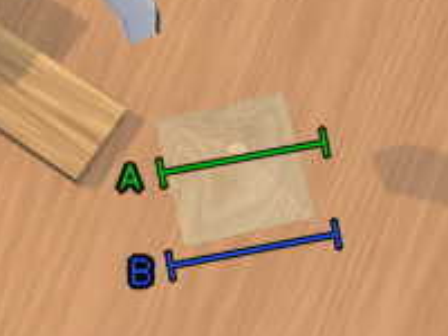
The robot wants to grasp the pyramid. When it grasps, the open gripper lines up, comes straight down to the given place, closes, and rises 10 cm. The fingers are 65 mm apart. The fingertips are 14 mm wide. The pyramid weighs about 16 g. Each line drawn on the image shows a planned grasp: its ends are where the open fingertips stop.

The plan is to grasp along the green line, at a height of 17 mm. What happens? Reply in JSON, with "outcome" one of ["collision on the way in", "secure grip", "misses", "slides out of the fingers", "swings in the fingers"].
{"outcome": "slides out of the fingers"}
